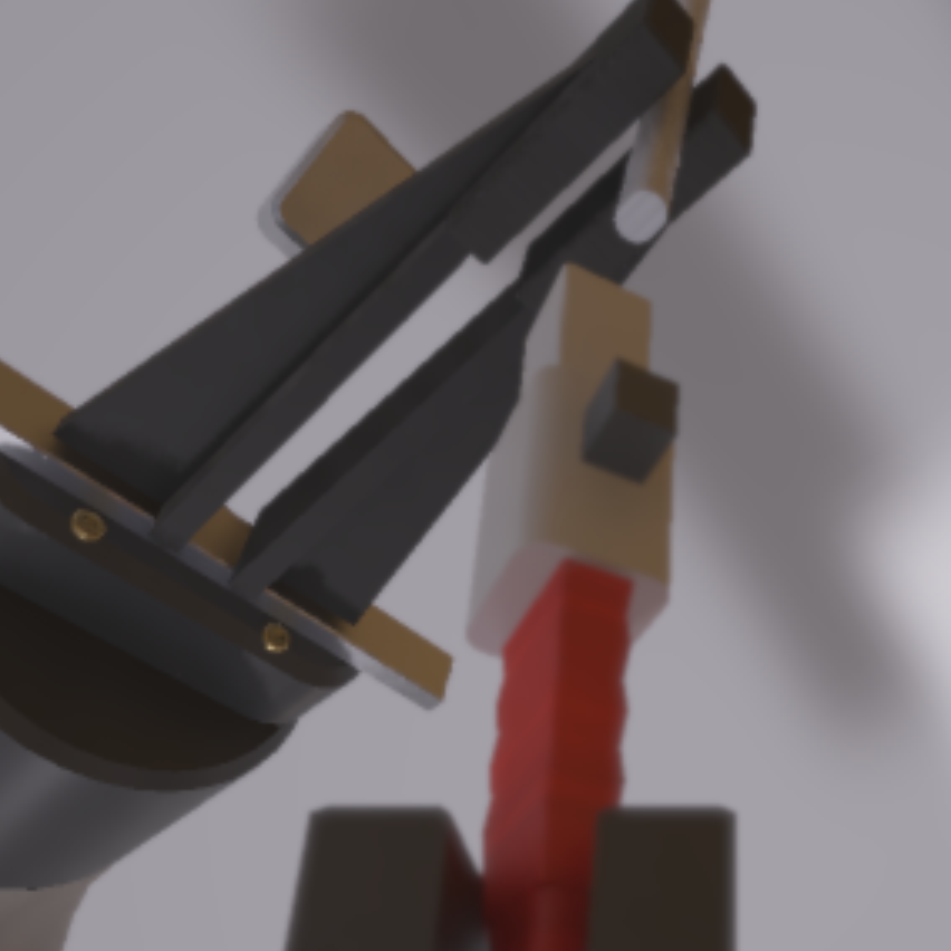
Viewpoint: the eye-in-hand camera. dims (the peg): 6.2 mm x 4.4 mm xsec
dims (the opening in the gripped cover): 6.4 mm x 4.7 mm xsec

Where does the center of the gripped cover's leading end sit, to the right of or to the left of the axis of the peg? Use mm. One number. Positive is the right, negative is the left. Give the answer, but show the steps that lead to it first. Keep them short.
Leading end at (588,321), peg at (641,217)
Gap along the axis ≈ 15.5 mm
Pushed straight on, it lands at (610,234)
Its miss has a component of 26.2 px to the left
Scale that way ≈ 9.53 px/mm
Offset = 26.2 / 9.53 = 2.7 mm
Answer: -2.7
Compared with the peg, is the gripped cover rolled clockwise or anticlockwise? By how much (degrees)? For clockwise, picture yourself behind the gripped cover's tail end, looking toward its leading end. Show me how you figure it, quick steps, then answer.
Across its leading end, its midline runs from (544,302) to (630,340)
Matched to the peg, that would run from (551,293) to (623,348)
So it's rolled about 16° anticlockwise
Answer: Anticlockwise, 16°
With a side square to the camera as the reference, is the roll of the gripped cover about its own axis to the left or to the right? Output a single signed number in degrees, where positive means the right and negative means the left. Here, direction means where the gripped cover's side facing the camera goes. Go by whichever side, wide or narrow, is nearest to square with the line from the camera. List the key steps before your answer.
Across its leading end, its midline runs from (544,302) to (630,340)
Square to the camera, that would run from (541,314) to (634,328)
So it's rolled about 20° to the right
Answer: +20
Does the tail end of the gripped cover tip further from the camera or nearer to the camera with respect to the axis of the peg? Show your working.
If it were straight, the gripped cover would be seen about 36° from end-on
It's seen about 40° from end-on
Its tail end leans 40 - 36 = 4° further from the camera, so its leading end points nearer to the camera
Answer: Further
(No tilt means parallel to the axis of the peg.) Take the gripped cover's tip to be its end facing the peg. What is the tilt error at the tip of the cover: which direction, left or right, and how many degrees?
Left, 6°
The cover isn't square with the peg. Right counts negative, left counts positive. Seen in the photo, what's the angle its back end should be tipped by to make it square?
6°
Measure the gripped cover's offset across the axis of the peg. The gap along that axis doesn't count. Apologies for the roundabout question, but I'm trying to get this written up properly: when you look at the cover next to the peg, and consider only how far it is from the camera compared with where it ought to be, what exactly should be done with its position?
Move it closer to the camera
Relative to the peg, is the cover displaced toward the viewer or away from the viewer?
Away from the viewer
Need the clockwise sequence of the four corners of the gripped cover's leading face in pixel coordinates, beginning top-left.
(566,258), (654,300), (608,377), (524,341)
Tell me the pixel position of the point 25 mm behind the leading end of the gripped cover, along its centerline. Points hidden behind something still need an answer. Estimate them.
(573,513)
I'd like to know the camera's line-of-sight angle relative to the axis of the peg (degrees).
31°
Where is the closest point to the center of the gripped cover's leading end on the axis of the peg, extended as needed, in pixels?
(621,304)
